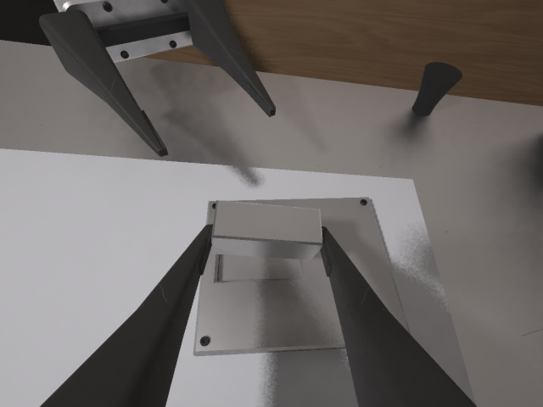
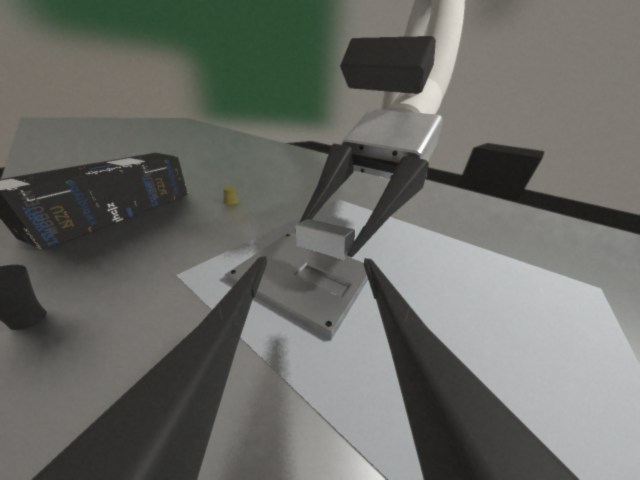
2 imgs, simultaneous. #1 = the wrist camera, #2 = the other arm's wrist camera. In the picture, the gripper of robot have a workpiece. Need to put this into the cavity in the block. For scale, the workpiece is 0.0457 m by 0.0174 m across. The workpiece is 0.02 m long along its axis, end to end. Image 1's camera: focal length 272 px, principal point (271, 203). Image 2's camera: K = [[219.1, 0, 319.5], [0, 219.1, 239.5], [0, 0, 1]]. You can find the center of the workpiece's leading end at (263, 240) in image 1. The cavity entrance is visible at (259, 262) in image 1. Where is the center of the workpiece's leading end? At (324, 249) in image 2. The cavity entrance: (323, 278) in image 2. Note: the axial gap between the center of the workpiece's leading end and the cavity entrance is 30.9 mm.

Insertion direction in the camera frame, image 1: [-0.03, 0.56, 0.83]
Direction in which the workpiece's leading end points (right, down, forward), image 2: [0.01, 0.91, 0.42]
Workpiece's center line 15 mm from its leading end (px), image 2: (324, 232)
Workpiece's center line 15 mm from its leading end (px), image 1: (267, 226)
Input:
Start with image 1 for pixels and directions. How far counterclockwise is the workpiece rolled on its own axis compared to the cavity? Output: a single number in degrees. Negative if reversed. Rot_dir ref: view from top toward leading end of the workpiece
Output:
-3
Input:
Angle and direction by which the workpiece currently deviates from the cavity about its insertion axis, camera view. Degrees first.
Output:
3° clockwise
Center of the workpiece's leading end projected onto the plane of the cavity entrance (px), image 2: (321, 276)
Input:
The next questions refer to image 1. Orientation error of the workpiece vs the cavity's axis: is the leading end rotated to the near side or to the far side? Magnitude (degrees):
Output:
4° to the far side
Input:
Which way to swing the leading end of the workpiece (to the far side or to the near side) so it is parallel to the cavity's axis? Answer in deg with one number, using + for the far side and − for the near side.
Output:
-4
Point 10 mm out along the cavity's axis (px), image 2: (324, 270)
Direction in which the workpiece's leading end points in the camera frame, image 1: [-0.16, 0.50, 0.85]
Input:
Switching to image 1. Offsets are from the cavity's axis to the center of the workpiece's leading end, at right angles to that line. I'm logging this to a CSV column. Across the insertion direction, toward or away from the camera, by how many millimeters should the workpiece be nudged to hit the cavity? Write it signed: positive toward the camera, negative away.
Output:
-1.4
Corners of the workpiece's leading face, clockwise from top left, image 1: (218, 222), (306, 228), (308, 258), (214, 252)
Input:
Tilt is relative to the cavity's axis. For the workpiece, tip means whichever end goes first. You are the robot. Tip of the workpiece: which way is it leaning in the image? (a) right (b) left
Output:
b
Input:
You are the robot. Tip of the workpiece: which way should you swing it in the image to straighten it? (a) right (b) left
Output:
a
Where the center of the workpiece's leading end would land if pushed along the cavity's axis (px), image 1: (263, 264)
